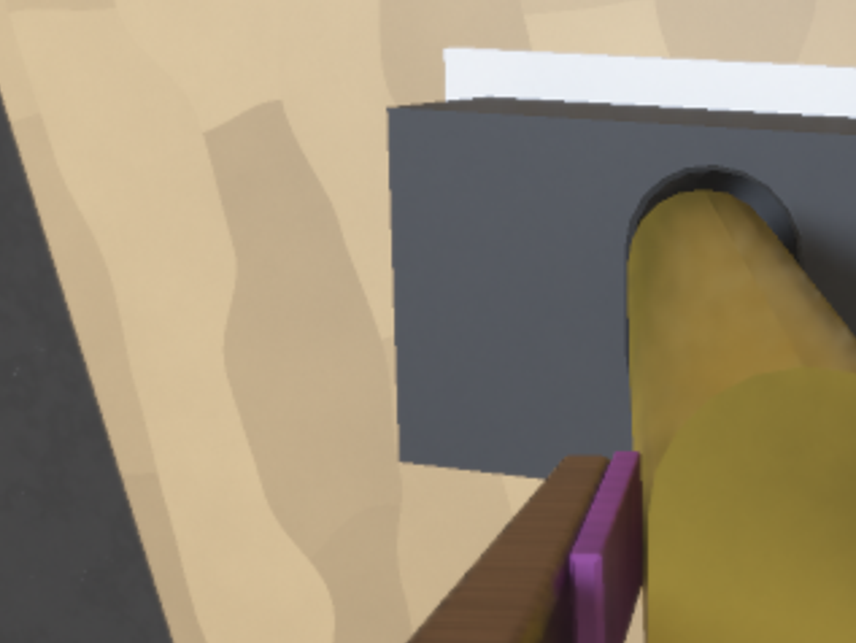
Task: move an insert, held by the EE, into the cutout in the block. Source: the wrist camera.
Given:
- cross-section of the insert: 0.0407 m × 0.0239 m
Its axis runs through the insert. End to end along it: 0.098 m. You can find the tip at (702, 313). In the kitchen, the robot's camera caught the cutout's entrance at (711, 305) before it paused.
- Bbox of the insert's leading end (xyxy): [628, 191, 775, 431]
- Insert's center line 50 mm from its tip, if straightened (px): (579, 410)
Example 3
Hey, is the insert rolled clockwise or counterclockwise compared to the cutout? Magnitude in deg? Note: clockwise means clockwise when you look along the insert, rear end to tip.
Counterclockwise, 1°
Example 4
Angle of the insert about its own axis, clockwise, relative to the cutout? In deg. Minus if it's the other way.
-1
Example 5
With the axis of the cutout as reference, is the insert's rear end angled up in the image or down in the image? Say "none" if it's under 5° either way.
none
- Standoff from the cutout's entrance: 7.4 mm
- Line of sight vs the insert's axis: 15°
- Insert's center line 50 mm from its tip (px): (734, 414)
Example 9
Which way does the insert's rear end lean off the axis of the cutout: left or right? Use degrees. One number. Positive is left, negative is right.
-22
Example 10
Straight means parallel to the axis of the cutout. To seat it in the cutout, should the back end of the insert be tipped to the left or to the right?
left
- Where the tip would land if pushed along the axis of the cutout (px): (715, 303)
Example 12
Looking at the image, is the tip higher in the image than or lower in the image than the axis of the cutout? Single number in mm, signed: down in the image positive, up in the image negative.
-0.5
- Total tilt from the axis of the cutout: 22°
